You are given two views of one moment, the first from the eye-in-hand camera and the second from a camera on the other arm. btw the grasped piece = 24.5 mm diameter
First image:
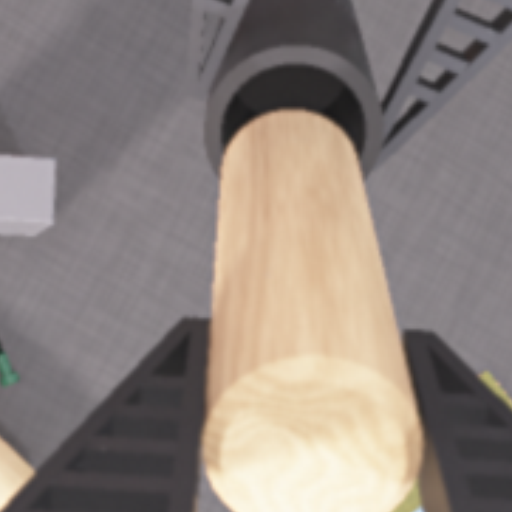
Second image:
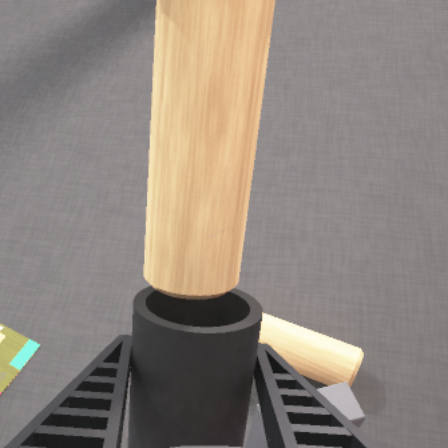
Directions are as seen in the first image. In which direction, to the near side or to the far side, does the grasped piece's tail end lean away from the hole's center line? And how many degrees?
near side, 1°

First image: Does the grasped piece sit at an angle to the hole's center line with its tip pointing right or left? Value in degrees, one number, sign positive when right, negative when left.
-1

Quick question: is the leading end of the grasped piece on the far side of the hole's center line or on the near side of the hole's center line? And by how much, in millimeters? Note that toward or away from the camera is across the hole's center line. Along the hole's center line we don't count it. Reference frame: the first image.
far side, 6 mm

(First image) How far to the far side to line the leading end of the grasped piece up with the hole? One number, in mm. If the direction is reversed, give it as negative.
-6

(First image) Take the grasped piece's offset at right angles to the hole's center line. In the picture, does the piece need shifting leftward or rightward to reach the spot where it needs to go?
It needs shifting rightward.

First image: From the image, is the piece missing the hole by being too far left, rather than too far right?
Yes
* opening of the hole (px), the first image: (293, 133)
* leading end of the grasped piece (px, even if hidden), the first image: (289, 171)
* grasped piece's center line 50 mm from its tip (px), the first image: (299, 290)
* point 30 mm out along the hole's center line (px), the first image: (296, 196)
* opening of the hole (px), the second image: (197, 304)
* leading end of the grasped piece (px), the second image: (190, 283)
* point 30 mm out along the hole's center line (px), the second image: (208, 186)
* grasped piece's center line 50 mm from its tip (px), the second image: (208, 75)
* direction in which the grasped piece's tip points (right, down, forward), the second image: [-0.02, 0.89, 0.46]
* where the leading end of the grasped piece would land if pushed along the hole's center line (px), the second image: (189, 294)
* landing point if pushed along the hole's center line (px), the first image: (289, 165)
